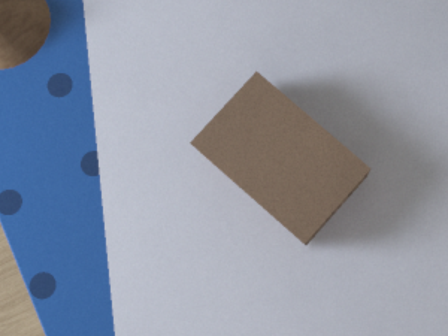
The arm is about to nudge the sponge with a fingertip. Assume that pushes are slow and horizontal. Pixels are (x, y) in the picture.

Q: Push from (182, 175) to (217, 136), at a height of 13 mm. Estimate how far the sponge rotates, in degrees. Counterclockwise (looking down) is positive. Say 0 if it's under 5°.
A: -21
